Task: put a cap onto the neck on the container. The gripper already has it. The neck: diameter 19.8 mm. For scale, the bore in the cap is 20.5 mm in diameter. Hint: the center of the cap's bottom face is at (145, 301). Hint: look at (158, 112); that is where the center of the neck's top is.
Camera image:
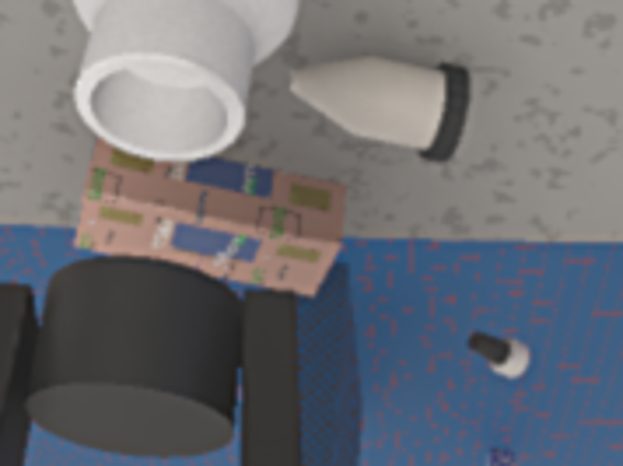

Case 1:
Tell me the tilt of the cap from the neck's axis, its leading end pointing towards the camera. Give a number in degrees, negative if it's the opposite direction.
+1

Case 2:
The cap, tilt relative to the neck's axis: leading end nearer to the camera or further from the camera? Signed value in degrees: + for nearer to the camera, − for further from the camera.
+1

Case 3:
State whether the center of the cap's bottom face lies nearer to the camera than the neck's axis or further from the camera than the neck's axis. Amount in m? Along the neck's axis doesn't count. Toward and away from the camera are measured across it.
further, 0.0187 m

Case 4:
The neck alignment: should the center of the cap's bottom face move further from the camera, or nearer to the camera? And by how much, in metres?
nearer, 0.0187 m

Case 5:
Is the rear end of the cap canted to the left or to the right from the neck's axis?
right
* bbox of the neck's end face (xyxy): [74, 56, 242, 162]
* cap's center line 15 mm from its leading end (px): (130, 416)
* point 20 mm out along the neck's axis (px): (128, 261)
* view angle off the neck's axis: 54°
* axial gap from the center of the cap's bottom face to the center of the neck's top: 0.0147 m
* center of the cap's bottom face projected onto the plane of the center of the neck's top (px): (164, 201)
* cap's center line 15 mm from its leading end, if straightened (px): (125, 414)
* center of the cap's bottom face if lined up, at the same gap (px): (136, 220)
